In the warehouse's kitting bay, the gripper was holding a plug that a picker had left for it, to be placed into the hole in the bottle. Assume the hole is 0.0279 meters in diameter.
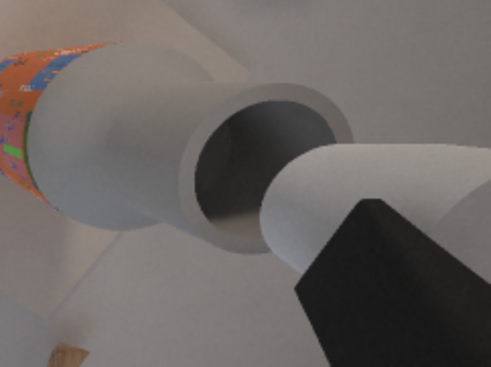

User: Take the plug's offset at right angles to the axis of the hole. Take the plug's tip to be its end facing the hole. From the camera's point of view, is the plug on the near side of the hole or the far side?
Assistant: The far side.
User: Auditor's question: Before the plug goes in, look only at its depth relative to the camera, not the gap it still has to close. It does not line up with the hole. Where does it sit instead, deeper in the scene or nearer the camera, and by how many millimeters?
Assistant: Deeper in the scene, 3.3 mm
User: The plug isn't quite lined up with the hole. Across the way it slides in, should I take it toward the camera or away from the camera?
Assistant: toward
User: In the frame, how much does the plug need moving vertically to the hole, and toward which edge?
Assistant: 3.6 mm, toward the top edge
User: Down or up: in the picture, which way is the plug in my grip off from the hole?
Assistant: down
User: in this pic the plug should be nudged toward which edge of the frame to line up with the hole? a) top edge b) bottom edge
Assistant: a
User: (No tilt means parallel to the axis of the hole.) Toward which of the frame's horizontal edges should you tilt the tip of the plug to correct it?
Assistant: Toward the bottom edge
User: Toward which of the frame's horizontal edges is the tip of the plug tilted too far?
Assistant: Toward the top edge
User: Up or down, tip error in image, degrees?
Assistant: Up 2°
